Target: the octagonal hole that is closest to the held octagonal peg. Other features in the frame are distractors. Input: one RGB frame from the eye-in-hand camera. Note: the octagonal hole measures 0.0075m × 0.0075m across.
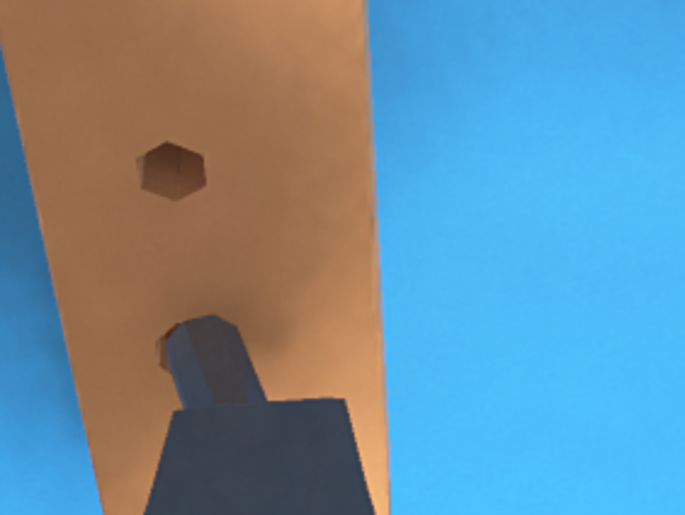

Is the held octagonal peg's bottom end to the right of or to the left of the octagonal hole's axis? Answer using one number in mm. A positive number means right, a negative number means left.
+0.3
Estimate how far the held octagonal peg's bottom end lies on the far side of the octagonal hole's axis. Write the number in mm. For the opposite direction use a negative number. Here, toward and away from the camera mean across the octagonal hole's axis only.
-3.1
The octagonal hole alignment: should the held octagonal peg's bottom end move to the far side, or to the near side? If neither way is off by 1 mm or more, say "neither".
Far side
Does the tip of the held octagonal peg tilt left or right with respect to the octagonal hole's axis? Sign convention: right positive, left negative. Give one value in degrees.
-16
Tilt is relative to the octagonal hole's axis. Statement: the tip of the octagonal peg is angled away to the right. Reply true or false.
false
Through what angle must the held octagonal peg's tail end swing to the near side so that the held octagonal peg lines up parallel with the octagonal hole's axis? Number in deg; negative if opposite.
-9
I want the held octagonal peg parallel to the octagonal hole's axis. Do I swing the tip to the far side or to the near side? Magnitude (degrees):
Near side, 9°
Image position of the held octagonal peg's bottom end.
[202, 345]
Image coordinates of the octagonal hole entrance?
[198, 353]
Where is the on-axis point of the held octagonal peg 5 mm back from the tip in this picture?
[215, 379]
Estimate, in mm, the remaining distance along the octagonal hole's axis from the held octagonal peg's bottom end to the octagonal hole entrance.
2.2 mm
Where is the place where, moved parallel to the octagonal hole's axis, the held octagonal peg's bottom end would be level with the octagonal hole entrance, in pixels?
[203, 327]
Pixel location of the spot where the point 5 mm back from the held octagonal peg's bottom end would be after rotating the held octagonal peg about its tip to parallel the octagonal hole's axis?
[198, 386]
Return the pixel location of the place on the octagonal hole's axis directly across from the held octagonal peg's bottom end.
[197, 370]
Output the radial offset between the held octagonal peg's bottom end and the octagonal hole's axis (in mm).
3.1 mm
